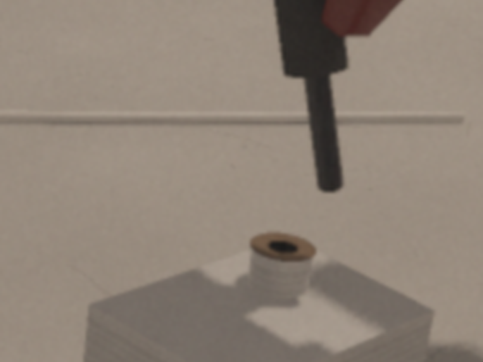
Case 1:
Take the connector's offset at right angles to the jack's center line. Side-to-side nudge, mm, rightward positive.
-5.8 mm

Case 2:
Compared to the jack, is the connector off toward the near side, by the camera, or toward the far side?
Toward the near side, 1.4 mm.

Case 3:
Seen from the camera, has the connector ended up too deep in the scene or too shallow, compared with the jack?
Too shallow

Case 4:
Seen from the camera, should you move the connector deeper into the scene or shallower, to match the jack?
Deeper

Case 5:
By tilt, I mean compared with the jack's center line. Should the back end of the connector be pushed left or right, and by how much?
Right, 16°

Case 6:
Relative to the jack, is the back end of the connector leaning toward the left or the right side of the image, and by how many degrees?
Toward the left side, 16 degrees

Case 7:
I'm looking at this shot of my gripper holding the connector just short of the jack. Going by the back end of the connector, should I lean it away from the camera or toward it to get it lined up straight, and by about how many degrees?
Toward the camera, 5°
